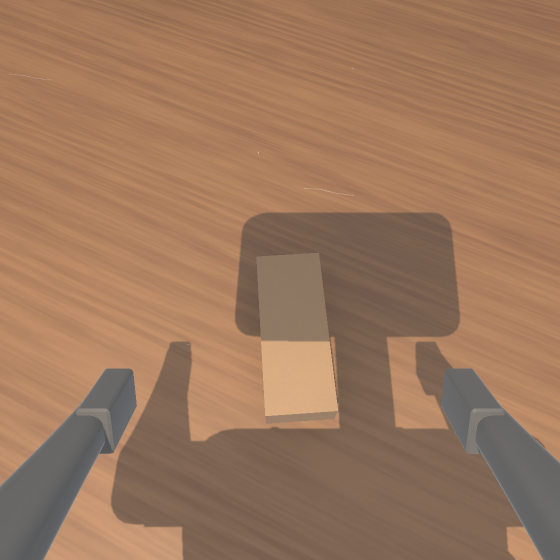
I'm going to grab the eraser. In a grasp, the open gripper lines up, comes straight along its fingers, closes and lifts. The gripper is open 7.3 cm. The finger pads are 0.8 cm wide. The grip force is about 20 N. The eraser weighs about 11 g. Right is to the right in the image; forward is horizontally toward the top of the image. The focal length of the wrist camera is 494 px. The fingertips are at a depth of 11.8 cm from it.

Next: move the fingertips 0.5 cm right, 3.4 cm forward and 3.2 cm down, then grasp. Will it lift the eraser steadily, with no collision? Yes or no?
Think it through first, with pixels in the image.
Open fingertips: (190, 308) and (413, 308)
Their height above the table: 1.3 cm
Way in: clear.
The fingers overlap it by 0.2 cm from their tips.
Width at the pads: 2.1 cm
Once gripped, the pads press on it head-on.
Weight: about 11 g
Center of mass: (293, 334)
The pads can hold that.
Answer: Yes

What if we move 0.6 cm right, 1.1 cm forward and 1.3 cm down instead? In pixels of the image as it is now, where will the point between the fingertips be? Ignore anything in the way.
(311, 361)

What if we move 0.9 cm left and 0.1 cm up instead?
(250, 386)

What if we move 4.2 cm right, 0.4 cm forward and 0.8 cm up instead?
(474, 360)

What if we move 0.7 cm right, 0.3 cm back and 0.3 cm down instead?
(316, 403)

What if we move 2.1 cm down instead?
(287, 407)

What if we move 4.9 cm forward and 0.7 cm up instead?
(287, 199)
